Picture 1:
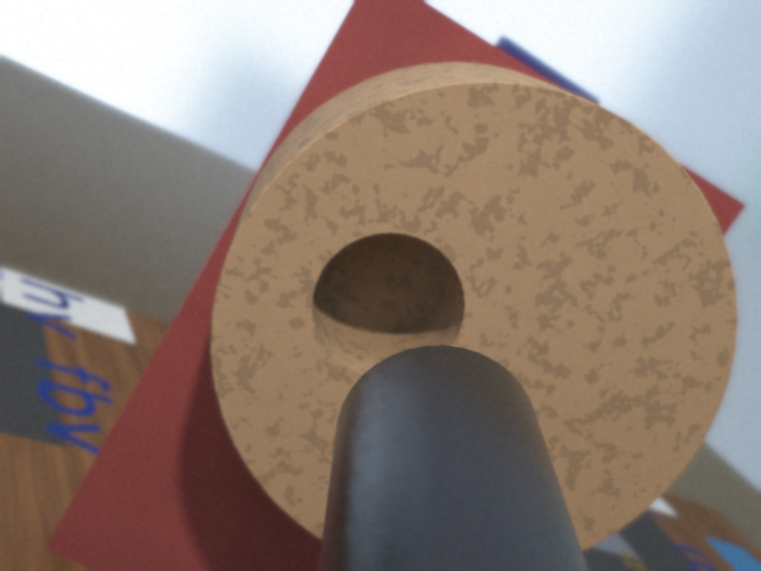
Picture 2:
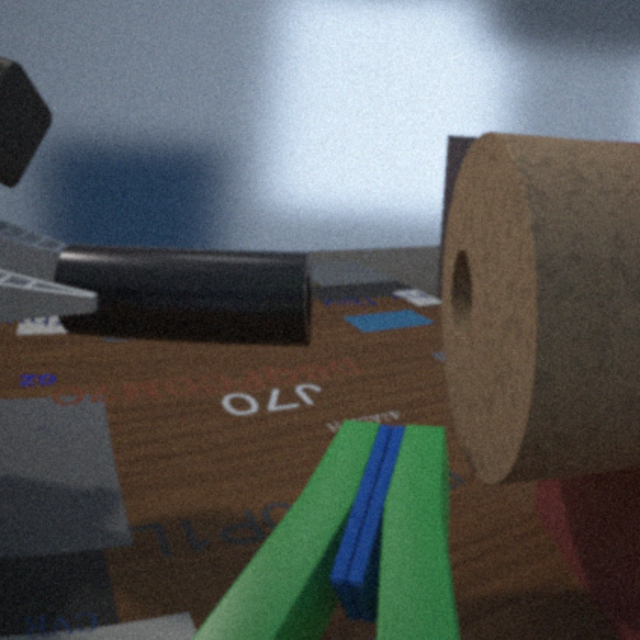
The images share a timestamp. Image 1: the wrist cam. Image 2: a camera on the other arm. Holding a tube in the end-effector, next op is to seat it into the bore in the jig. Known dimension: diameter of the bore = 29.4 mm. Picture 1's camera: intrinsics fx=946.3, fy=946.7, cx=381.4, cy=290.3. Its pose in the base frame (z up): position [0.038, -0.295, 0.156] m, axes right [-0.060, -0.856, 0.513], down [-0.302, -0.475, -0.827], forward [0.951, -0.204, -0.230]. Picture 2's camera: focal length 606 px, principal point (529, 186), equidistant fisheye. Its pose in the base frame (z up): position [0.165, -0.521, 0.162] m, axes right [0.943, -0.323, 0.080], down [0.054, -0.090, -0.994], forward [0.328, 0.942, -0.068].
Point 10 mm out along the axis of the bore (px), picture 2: (430, 293)
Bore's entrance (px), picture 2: (461, 294)
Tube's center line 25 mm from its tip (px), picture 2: (229, 297)
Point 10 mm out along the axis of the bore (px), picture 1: (392, 324)
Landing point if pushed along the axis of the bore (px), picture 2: (464, 302)
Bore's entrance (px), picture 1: (388, 307)
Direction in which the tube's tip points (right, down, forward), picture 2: [0.96, 0.02, 0.27]
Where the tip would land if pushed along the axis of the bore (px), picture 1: (407, 325)
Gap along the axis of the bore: 49.0 mm
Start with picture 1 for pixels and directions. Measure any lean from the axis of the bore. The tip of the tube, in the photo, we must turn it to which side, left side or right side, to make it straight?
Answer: left
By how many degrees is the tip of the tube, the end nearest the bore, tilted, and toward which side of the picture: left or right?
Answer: 3.9° to the right
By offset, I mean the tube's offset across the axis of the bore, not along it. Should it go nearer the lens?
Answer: Yes
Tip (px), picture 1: (436, 439)
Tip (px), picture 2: (308, 299)
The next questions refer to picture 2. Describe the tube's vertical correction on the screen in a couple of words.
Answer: Move it up
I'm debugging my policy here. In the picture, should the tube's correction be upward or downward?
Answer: Upward
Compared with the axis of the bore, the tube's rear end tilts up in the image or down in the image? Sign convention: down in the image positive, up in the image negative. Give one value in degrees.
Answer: +1.2
